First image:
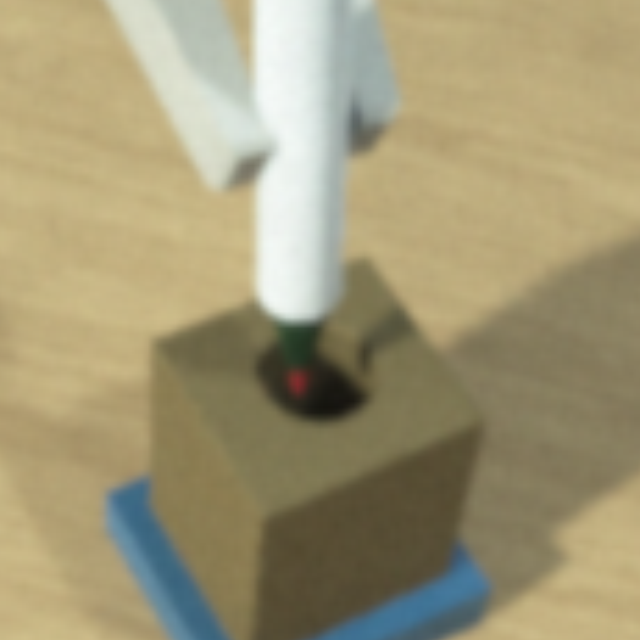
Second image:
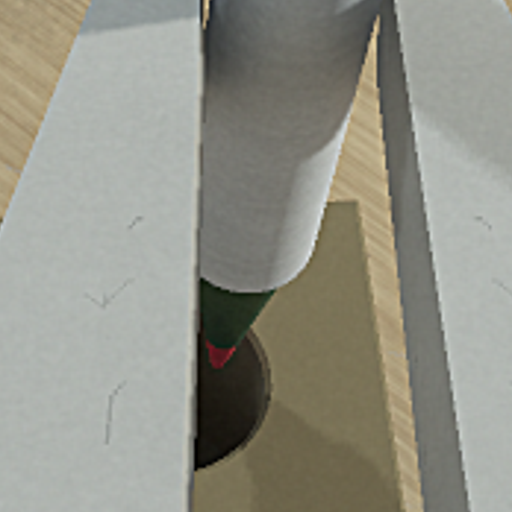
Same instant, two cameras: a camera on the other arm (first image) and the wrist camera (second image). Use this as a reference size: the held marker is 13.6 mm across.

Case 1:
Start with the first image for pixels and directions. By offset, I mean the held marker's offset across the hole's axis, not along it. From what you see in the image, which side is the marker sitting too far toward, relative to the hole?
The left
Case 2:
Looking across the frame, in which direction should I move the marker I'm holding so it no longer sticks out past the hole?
To the right.
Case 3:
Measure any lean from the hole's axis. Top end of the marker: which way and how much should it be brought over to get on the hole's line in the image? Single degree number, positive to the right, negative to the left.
3°
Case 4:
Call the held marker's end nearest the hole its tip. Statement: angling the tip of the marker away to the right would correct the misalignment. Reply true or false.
false
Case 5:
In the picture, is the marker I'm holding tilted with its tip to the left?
No
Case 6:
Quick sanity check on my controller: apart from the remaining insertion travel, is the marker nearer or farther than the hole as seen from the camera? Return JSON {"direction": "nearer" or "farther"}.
{"direction": "nearer"}
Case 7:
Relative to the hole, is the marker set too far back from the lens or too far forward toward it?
Too far forward toward the lens, 4.6 mm.
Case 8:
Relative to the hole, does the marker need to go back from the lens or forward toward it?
Back from the lens, 4.6 mm.
